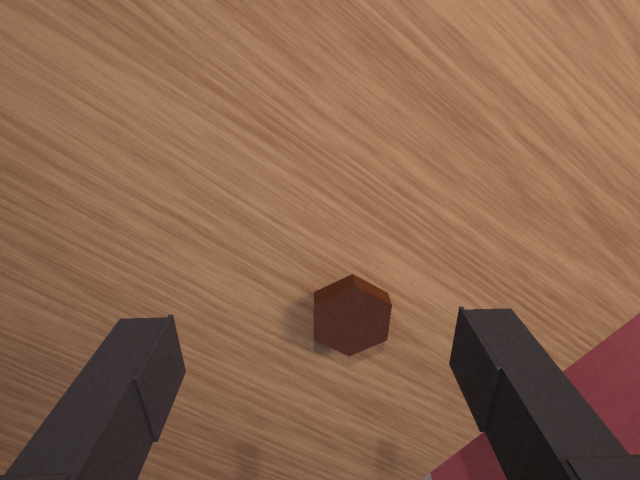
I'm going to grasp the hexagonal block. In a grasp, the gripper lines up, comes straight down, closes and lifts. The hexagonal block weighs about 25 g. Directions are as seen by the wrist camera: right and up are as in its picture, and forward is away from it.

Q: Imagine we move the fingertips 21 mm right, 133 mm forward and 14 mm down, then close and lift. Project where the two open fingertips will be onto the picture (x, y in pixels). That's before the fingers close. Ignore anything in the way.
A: (291, 306) and (410, 303)

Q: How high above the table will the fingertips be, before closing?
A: 8 mm

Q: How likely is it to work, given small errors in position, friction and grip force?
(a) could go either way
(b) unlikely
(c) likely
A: c

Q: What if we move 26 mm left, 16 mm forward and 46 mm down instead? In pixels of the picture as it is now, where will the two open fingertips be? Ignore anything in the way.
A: (119, 473) and (356, 465)

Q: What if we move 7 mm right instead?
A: (204, 343) and (477, 336)
